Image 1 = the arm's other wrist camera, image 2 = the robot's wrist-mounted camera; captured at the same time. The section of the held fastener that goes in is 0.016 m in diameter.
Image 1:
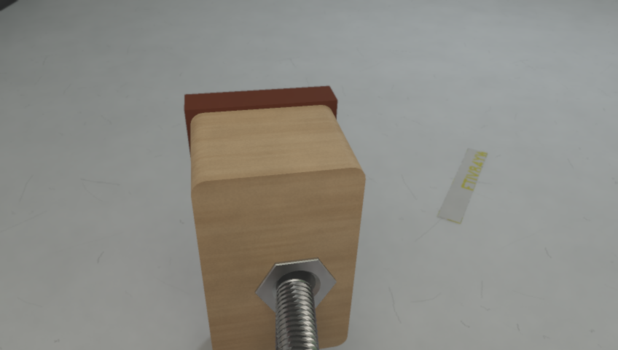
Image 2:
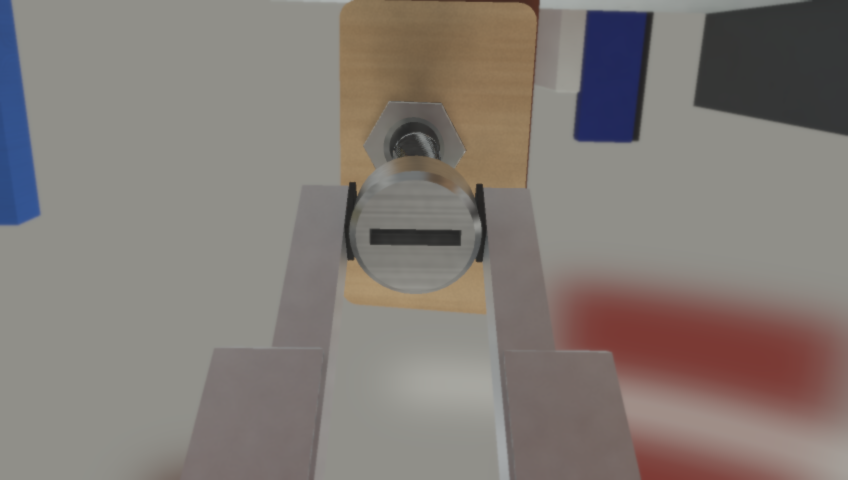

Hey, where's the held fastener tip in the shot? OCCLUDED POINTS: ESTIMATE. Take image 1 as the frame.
x=294, y=292
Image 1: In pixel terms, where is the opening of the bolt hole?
x=296, y=288
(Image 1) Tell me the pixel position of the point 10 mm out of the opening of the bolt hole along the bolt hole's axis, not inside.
x=301, y=306
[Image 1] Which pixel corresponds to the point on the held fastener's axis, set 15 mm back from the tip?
x=295, y=319
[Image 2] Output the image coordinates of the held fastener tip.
x=416, y=155
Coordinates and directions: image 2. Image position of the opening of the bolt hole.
x=413, y=148
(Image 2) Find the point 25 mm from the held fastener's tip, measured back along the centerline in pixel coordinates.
x=416, y=176
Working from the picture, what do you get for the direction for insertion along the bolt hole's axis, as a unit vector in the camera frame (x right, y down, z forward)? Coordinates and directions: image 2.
[0.14, -0.27, 0.95]
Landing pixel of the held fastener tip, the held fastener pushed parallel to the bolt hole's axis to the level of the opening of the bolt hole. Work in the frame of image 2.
x=418, y=153
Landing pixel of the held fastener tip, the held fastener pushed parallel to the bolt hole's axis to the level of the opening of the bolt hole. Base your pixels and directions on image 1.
x=293, y=286
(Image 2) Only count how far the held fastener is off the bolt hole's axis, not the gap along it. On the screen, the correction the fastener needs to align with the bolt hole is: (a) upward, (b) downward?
(a) upward
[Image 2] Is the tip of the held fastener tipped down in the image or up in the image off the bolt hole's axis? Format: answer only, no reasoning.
up
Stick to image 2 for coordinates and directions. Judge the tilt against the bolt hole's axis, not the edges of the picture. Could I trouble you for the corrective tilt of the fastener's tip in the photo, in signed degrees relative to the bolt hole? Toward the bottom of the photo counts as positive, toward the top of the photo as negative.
+6.2°
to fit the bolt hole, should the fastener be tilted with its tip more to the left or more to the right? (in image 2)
right
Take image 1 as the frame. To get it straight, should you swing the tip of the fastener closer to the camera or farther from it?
closer
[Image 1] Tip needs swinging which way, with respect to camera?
Toward the camera.
